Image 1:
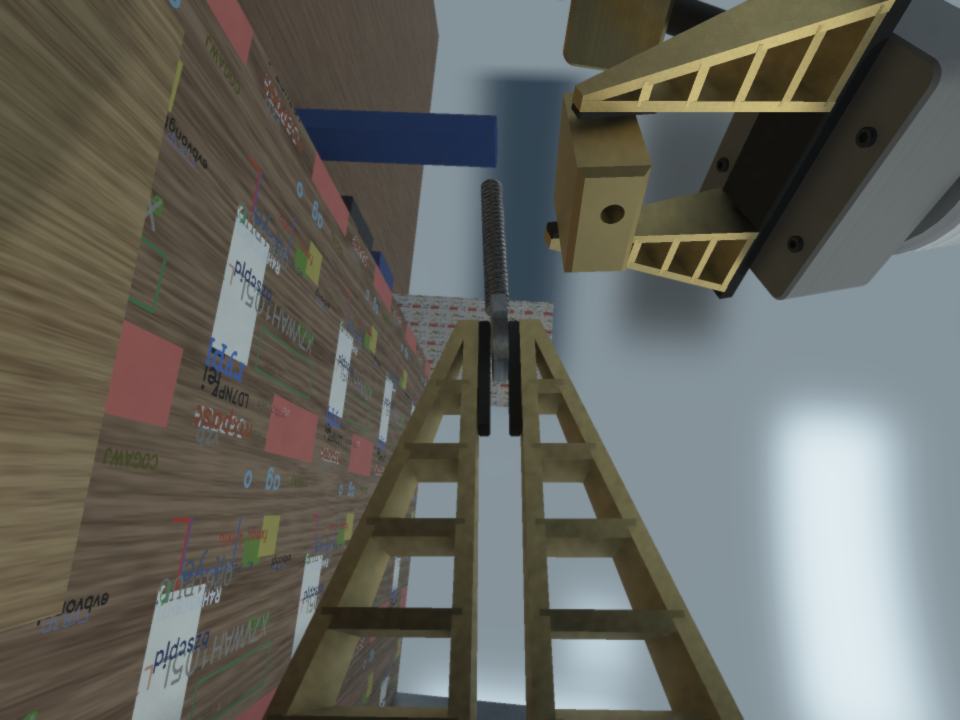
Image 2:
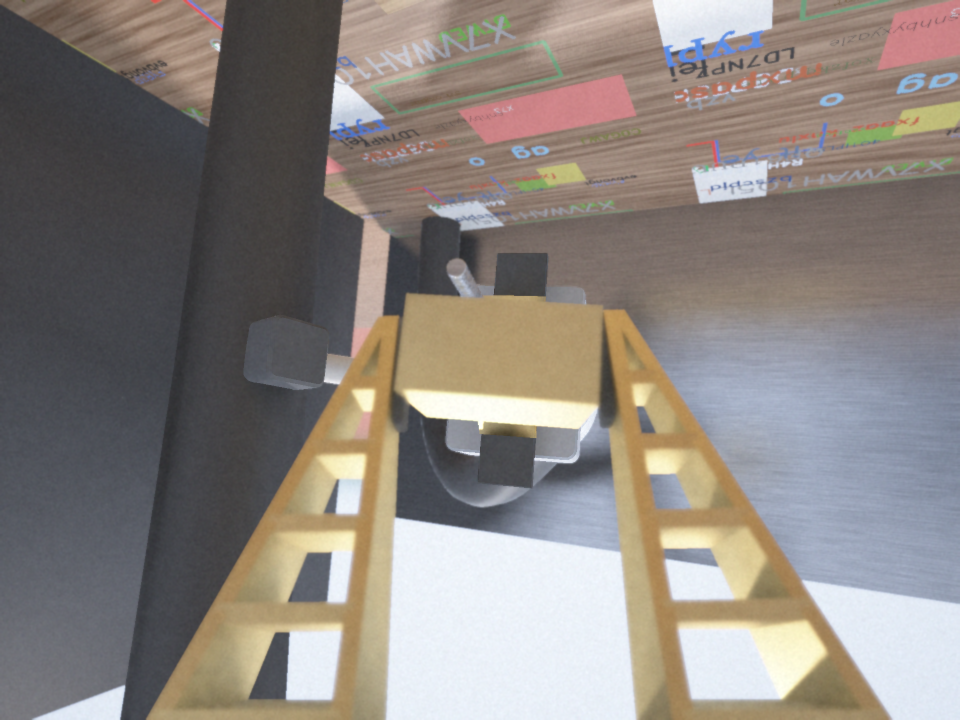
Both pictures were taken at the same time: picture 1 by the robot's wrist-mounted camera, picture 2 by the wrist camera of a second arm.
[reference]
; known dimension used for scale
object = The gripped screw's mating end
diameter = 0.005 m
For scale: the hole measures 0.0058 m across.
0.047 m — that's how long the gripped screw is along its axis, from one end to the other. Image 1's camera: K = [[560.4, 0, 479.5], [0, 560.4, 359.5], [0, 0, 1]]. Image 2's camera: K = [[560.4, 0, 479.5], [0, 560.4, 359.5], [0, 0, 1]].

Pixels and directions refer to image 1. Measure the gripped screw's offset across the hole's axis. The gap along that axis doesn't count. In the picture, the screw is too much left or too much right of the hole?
Too much left

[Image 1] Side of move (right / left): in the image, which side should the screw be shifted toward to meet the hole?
Right

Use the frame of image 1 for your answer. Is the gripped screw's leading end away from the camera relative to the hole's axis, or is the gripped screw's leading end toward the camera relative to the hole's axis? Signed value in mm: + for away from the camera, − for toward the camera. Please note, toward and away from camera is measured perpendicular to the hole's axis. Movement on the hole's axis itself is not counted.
-14.7

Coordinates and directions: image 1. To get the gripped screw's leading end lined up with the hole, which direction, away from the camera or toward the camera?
away

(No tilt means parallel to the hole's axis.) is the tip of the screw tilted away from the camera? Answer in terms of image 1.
no

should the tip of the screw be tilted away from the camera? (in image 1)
yes
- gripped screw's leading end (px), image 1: (491, 186)
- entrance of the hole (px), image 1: (612, 214)
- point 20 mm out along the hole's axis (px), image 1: (626, 274)
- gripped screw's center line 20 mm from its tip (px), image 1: (494, 256)
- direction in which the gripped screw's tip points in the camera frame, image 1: [-0.02, -0.87, 0.49]
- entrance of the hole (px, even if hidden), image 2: (485, 390)
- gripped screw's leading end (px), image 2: (455, 267)
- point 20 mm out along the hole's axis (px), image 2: (490, 404)
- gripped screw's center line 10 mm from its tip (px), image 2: (465, 283)
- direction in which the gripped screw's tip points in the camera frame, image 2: [-0.20, -0.25, -0.95]
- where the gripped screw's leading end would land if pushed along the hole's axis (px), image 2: (455, 266)
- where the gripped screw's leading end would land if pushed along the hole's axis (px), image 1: (491, 184)
